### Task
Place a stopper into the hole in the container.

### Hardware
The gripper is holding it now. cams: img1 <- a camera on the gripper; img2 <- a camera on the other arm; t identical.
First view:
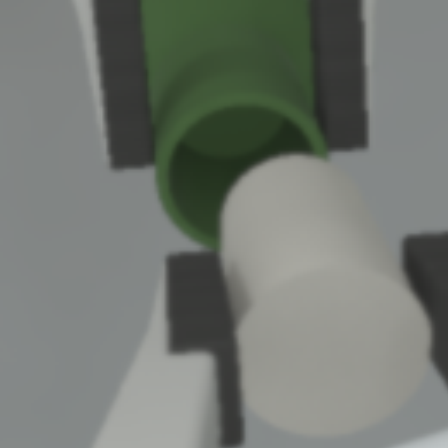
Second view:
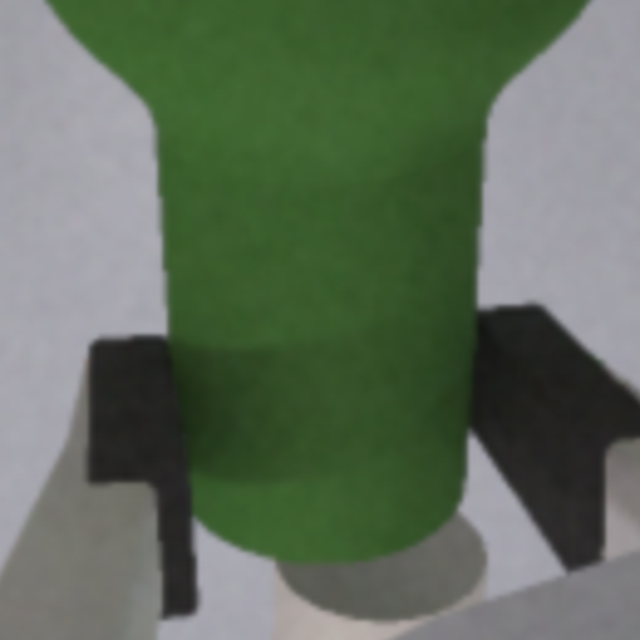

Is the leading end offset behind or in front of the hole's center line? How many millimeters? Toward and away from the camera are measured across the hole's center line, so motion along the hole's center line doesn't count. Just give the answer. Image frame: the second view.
4 mm behind

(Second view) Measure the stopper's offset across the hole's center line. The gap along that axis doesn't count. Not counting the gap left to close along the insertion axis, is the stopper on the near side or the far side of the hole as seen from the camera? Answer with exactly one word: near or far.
far

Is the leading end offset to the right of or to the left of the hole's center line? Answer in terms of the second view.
Right

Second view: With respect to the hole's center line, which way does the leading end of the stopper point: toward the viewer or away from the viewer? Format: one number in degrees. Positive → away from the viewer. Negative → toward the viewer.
0
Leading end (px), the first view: x=293, y=222
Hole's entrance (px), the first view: x=243, y=176
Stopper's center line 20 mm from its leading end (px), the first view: x=309, y=277
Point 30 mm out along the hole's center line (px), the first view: x=259, y=250
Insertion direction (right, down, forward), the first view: [-0.09, -0.49, 0.87]
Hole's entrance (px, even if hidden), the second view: x=321, y=473
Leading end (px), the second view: x=379, y=551
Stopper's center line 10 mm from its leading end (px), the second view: x=378, y=614
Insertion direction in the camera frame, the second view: [-0.05, -0.84, -0.54]
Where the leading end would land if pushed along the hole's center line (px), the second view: x=381, y=452
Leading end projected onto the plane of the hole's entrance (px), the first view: x=283, y=188

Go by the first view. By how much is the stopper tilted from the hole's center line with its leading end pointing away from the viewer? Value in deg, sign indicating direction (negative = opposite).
0
